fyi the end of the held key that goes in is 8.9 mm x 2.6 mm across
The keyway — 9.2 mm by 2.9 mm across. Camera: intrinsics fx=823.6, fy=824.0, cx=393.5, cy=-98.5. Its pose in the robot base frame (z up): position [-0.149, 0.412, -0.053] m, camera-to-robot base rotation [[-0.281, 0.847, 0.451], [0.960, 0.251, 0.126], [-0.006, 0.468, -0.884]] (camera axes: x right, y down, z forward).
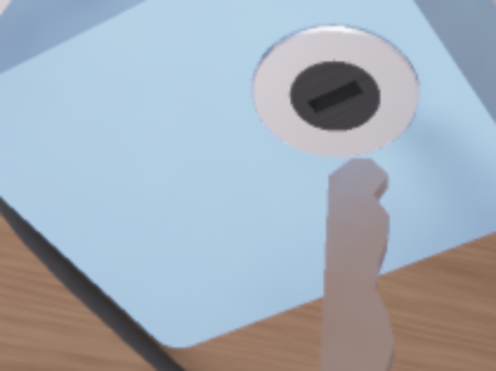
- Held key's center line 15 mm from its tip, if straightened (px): (356, 255)
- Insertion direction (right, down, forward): [0.01, -0.47, 0.88]
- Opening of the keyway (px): (335, 96)

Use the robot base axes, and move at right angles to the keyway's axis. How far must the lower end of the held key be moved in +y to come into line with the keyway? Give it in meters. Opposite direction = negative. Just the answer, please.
-0.0036
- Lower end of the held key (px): (361, 164)
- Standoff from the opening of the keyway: 0.0193 m
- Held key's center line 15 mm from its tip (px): (361, 256)

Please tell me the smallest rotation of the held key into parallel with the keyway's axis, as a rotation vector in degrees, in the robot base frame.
[3, 0, 0]

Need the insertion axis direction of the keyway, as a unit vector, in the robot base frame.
[0.00, 0.00, -1.00]
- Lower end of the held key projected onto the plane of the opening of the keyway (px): (366, 74)

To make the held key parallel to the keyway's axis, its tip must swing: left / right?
Right

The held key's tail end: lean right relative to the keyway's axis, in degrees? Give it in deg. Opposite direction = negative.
2

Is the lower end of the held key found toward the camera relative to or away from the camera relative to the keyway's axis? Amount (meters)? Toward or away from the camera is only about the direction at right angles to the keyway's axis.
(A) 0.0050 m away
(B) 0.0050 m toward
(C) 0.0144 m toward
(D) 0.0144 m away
B

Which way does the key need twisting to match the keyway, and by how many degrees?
Counterclockwise, 30°

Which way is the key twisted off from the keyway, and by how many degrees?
Clockwise, 30°
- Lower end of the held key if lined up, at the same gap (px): (325, 188)
